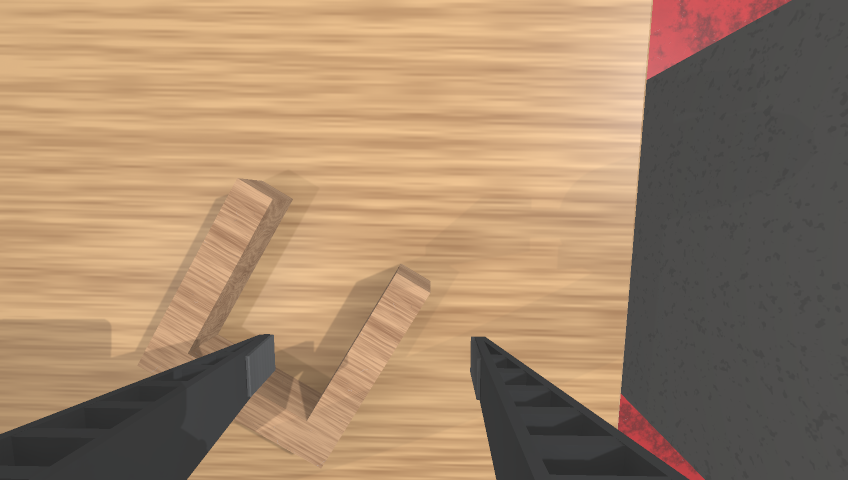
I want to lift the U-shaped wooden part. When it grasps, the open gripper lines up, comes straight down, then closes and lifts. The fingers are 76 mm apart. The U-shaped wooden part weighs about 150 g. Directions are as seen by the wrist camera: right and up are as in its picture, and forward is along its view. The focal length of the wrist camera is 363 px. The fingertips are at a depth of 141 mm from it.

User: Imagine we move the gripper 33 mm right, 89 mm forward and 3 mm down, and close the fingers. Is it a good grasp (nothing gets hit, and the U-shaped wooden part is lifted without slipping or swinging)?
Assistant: No
